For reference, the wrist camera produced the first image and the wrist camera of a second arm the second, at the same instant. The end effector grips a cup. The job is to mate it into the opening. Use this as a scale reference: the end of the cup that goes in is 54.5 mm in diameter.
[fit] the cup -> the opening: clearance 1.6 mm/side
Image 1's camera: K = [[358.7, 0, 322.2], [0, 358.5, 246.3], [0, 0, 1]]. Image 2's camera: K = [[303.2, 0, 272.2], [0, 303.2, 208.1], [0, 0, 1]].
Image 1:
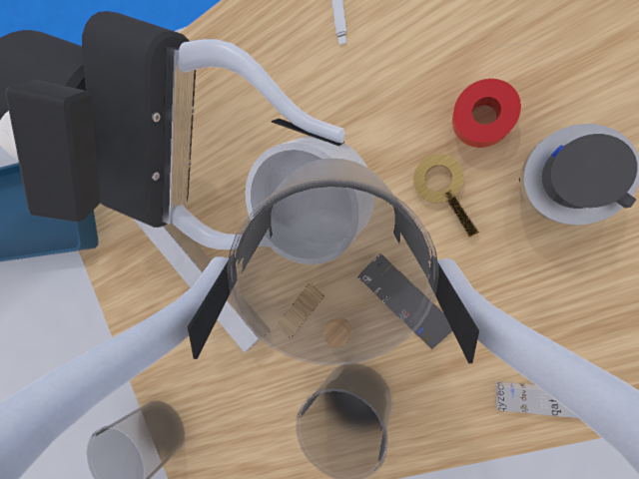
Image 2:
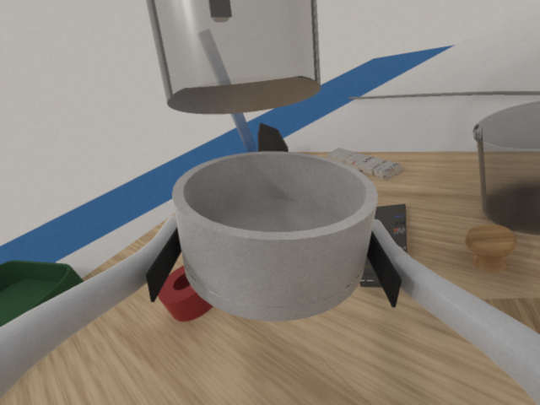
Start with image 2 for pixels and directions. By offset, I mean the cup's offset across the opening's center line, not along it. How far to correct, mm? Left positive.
-10 mm
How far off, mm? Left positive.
10 mm
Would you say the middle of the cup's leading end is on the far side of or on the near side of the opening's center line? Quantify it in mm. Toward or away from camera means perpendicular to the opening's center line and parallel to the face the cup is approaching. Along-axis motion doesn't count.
26 mm to the far side
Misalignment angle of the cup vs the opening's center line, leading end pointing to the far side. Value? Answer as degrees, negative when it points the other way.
-21
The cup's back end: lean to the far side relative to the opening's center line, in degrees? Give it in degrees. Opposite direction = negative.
21
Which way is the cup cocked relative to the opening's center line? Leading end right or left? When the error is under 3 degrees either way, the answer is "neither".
Right
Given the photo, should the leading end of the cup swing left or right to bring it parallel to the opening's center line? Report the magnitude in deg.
6 degrees left
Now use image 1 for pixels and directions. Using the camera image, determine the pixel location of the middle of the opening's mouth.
[298, 207]
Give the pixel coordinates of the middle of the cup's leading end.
[332, 222]
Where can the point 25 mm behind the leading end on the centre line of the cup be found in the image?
[332, 246]
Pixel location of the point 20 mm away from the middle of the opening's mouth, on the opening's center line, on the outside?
[279, 221]
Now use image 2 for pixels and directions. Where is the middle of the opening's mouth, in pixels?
[274, 183]
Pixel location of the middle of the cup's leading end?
[245, 99]
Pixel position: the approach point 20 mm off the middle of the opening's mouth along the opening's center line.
[275, 120]
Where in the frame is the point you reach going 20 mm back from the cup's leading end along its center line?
[238, 40]
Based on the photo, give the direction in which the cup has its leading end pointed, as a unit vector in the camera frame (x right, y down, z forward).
[0.12, 0.98, 0.15]
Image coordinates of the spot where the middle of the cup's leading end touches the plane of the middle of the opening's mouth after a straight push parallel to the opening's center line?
[247, 156]
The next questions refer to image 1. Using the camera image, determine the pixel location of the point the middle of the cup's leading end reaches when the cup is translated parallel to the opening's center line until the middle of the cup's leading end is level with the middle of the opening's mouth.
[349, 207]
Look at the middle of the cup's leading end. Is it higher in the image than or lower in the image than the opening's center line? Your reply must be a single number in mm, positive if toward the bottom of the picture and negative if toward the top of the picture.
-4
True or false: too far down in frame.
False
